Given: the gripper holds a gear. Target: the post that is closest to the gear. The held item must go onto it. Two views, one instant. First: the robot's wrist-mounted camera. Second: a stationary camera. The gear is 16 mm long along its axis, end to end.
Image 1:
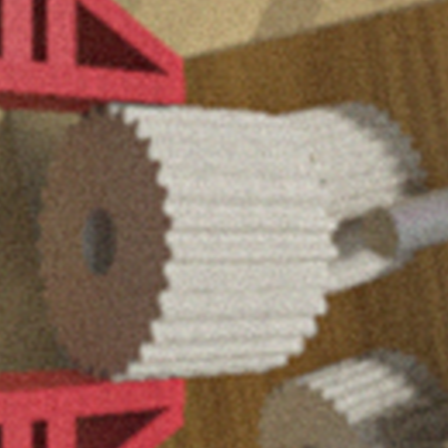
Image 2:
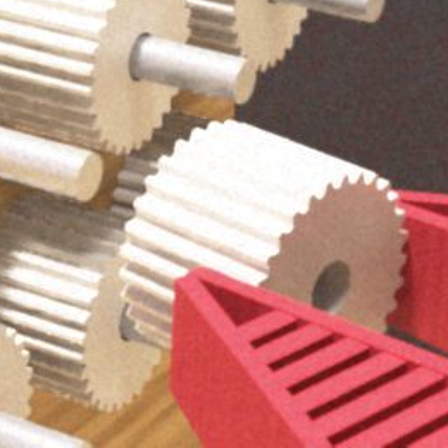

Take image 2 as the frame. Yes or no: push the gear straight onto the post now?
No. Tilt the gear's tail end 6 degrees toward the top of the picture and 11 degrees further from the camera, pivoting on its leading end. Move the gear 2 mm toward the top of the picture and 1 mm further from the camera. Then guide it straight on.
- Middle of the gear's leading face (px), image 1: (253, 241)
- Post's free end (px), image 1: (380, 233)
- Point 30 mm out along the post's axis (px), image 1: (116, 308)
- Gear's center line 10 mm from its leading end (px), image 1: (159, 241)
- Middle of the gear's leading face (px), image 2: (199, 233)
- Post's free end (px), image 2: (89, 176)
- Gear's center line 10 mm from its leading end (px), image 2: (280, 268)
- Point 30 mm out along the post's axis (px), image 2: (364, 252)
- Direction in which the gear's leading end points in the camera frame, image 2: [-0.63, -0.25, 0.74]
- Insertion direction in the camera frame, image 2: [-0.78, -0.18, 0.60]
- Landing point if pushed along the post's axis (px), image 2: (78, 199)
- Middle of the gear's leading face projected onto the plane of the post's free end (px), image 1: (364, 211)

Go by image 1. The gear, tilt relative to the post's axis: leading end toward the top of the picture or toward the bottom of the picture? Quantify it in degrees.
12 degrees down
